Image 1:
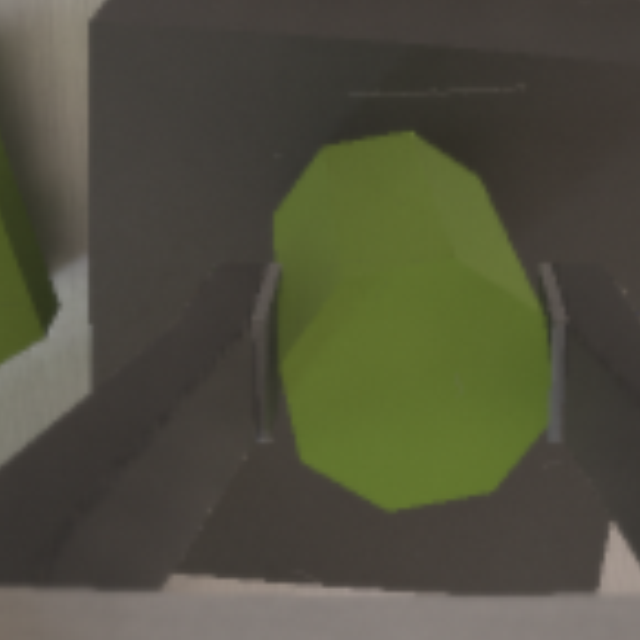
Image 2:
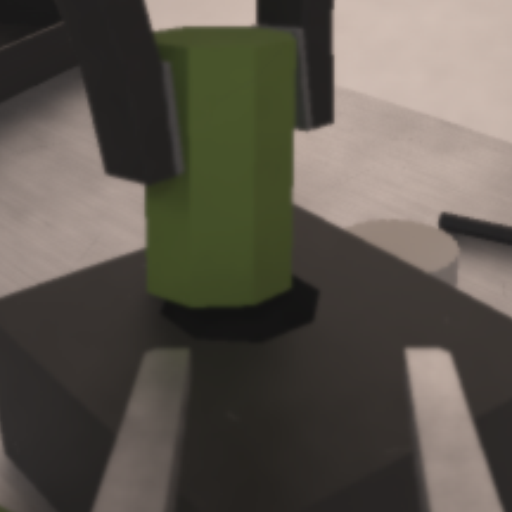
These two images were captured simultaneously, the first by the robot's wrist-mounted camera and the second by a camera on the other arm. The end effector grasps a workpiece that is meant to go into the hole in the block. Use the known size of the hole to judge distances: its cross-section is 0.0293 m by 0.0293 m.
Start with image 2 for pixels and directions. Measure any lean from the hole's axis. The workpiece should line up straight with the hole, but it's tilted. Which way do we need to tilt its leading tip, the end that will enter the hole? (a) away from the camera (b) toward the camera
a

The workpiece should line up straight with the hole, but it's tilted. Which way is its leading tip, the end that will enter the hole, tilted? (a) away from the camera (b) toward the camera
b

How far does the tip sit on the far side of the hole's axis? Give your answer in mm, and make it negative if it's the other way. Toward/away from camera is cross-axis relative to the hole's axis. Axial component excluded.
4

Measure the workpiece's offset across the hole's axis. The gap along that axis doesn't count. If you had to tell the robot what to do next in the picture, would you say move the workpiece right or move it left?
I'd say move it right.

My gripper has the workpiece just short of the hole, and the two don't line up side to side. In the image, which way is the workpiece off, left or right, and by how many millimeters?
Left, 4 mm

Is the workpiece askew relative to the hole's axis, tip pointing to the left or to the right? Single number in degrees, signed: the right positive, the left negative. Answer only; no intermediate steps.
-2

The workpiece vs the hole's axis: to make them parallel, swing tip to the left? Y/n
No
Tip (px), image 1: [383, 236]
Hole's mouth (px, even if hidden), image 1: [388, 267]
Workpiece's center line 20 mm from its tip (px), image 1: [397, 292]
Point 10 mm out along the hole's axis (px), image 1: [387, 301]
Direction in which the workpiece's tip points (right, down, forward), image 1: [-0.11, -0.36, 0.93]
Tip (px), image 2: [217, 279]
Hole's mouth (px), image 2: [240, 301]
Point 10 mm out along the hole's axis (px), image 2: [239, 254]
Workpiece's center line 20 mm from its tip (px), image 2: [217, 179]
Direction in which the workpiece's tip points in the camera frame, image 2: [-0.02, 0.91, 0.42]
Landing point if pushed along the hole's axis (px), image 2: [218, 291]
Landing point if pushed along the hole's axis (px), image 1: [383, 227]

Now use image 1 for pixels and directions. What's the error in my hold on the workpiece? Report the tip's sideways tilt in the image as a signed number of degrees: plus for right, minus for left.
-6°

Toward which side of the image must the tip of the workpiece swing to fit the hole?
Right

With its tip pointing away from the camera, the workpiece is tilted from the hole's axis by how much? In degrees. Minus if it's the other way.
5

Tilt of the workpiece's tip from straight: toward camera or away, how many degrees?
Away, 5°
